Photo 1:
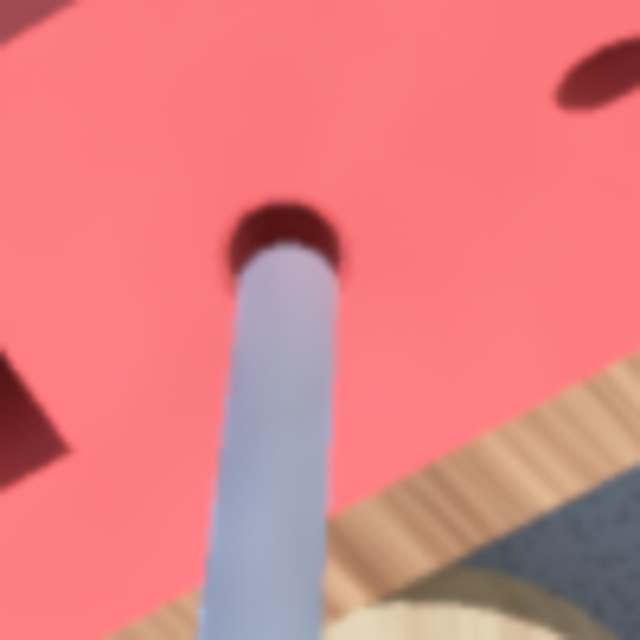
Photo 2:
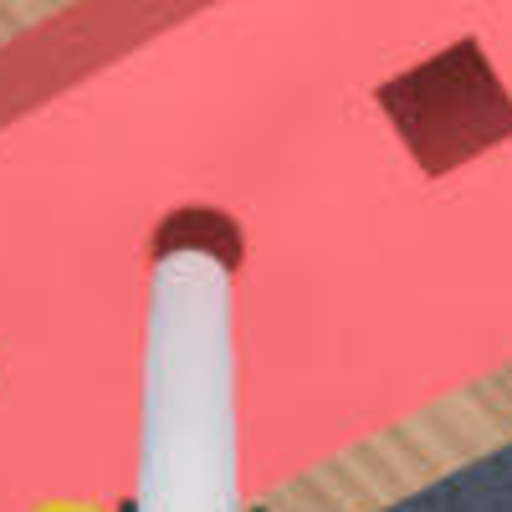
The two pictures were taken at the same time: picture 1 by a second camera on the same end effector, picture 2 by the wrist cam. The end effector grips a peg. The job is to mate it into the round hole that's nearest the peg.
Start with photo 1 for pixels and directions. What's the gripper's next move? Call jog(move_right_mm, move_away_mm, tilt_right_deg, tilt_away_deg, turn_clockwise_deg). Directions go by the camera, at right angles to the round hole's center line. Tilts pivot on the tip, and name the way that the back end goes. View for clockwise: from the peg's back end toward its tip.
jog(-0.4, 0.5, 1, -4, 0)
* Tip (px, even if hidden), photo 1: [289, 286]
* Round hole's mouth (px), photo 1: [284, 258]
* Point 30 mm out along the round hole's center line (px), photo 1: [274, 476]
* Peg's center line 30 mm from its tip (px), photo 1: [266, 555]
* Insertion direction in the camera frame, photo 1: [0.09, -0.33, 0.94]
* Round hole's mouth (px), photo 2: [197, 251]
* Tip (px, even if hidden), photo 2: [190, 285]
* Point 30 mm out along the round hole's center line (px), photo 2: [185, 425]
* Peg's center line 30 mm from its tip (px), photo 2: [188, 442]
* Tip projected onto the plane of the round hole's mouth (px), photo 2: [192, 256]
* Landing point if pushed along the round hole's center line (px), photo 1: [290, 251]
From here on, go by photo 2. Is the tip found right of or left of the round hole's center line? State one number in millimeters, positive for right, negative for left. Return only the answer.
-0.3
